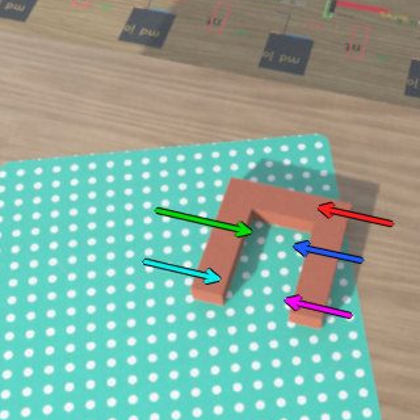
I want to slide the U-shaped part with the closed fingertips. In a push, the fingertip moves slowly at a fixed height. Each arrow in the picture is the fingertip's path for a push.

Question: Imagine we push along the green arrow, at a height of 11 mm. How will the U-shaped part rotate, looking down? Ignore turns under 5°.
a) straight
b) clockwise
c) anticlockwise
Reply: a
